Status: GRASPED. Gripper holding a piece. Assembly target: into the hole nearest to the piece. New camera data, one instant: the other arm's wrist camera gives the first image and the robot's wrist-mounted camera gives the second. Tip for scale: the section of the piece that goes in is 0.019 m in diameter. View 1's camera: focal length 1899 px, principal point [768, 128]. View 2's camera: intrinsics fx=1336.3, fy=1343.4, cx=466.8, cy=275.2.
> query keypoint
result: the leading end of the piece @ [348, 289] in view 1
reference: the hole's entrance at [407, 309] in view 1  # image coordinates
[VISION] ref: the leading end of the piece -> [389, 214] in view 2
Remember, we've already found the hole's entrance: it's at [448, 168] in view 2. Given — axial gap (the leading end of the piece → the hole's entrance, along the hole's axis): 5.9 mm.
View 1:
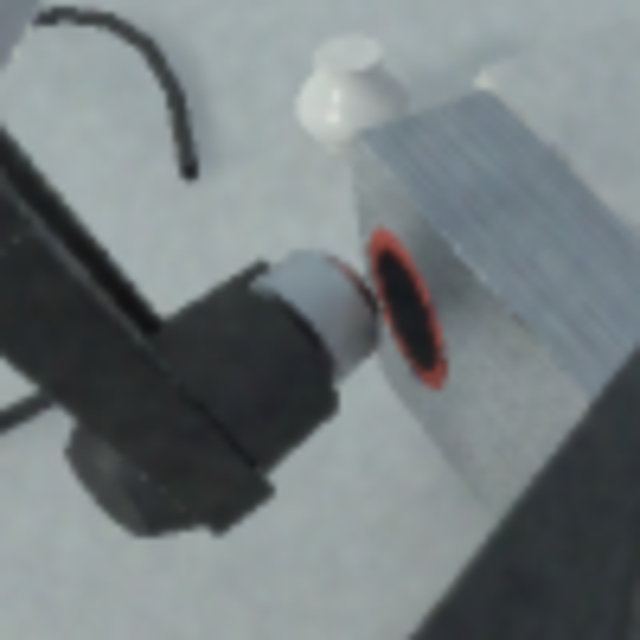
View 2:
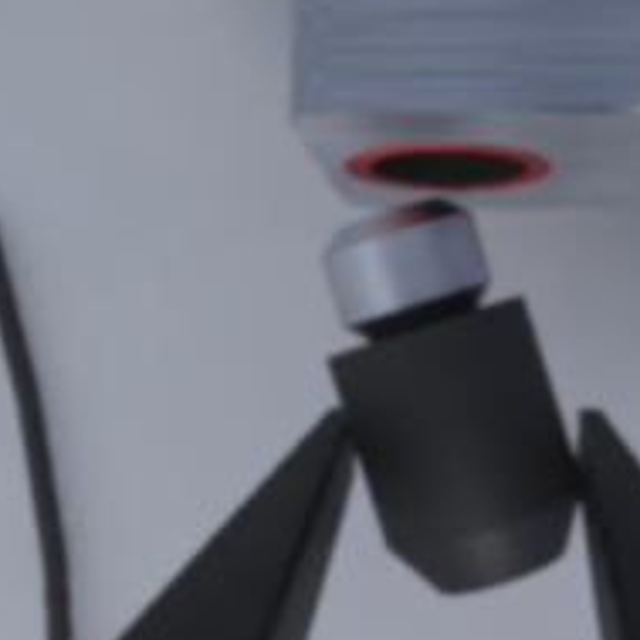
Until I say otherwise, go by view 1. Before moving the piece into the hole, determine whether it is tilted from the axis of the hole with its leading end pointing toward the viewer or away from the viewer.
Away
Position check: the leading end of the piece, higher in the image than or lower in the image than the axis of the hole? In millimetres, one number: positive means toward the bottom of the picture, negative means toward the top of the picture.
-5.9
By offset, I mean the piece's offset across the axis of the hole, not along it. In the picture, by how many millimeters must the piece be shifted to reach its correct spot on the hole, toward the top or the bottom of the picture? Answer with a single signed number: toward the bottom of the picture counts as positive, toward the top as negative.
+5.9 mm
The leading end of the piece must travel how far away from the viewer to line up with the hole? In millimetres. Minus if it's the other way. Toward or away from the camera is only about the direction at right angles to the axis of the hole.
-4.1
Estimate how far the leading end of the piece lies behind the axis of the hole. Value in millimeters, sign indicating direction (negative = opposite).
4.1
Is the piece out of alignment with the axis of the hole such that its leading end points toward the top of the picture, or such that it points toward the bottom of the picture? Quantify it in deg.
18° up
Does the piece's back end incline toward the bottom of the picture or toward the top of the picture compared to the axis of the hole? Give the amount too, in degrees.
18° down
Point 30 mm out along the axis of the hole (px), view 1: [209, 387]
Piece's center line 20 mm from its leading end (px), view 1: [245, 376]
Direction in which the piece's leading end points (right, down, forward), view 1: [0.61, -0.57, 0.56]
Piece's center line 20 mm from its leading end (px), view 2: [440, 373]
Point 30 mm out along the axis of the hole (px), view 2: [446, 418]
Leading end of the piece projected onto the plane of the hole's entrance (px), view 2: [389, 165]
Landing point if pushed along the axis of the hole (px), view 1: [385, 275]
